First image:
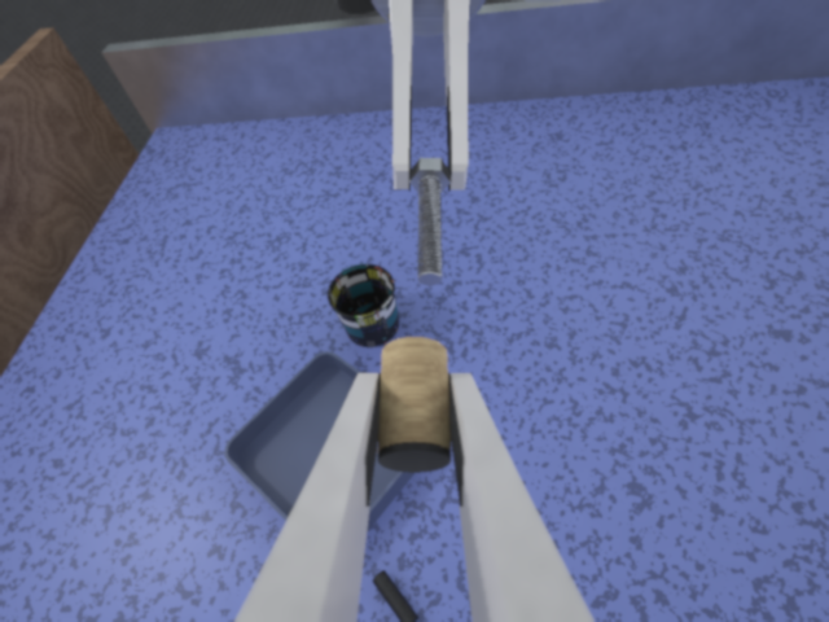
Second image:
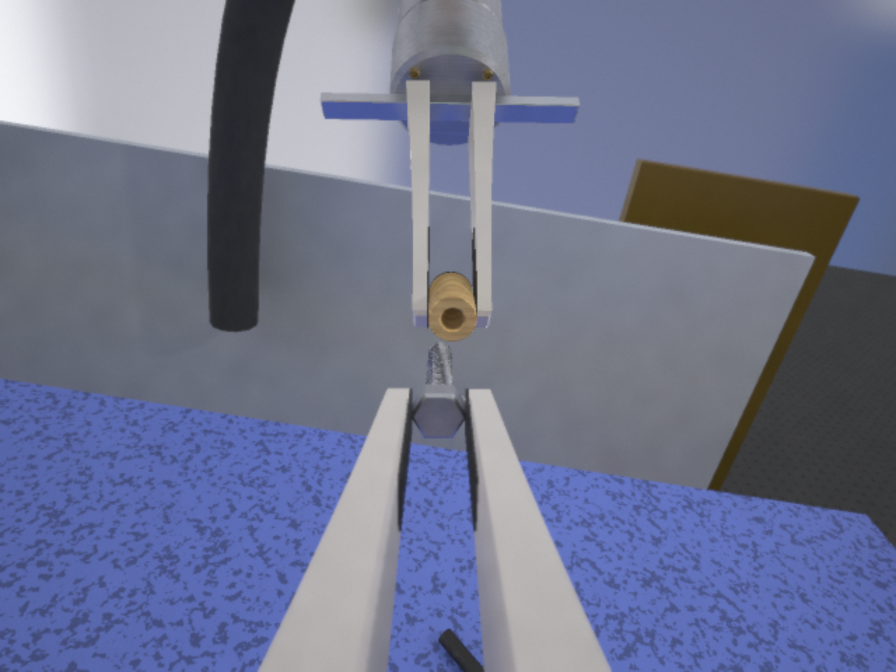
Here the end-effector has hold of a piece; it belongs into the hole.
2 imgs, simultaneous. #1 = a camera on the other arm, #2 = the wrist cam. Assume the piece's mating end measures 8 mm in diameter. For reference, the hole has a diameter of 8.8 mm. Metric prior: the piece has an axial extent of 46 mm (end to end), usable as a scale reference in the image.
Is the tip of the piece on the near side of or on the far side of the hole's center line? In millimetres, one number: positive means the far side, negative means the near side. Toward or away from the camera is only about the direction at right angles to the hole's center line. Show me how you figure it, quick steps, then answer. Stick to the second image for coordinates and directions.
The second image: tip at (440, 353), hole at (452, 319)
The first image: tip at (429, 279), hole at (414, 352)
Let g be the gap along the axis, d the offset away from the second image's camera, and s the offset to the right in the second image
s ≈ -4.9 mm
In the second image it looks 10.7 mm out along the axis: 0.38 g + 0.92 d + 0.03 s = 10.7
In the first image it looks 22.8 mm out along the axis: 0.87 g - 0.49 d + 0.03 s = 22.8
Solving: g = 26.8 mm, d = 0.7 mm
So: 0.7
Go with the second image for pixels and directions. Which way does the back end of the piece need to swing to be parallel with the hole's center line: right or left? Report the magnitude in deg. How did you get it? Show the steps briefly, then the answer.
Tip at (440, 353)
30 mm back along its center line: (439, 390)
If it were straight, that would be at (440, 399)
The difference has a component of 1.1 px left
At about 3.57 px/mm, that's 1.1 / 3.57 = 0.3 mm
Its back end leans asin(0.3 / 30) = 1° that way, so its tip points right
So: 1 deg right
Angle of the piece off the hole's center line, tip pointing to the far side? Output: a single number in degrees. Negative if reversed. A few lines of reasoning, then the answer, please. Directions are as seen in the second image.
If it were straight, the piece would be seen about 26° from end-on
It's seen about 20° from end-on
Its back end leans 26 - 20 = 6° to the near side, so its tip points to the far side
So: 6
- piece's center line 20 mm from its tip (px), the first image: (429, 228)
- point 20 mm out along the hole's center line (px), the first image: (414, 295)
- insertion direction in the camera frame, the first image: [0.00, 0.83, -0.56]
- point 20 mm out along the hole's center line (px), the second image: (454, 342)
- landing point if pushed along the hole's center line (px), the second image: (439, 321)
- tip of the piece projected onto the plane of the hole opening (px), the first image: (431, 354)
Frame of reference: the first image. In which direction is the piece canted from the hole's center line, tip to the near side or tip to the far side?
far side
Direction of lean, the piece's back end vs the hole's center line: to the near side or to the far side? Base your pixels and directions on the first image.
near side
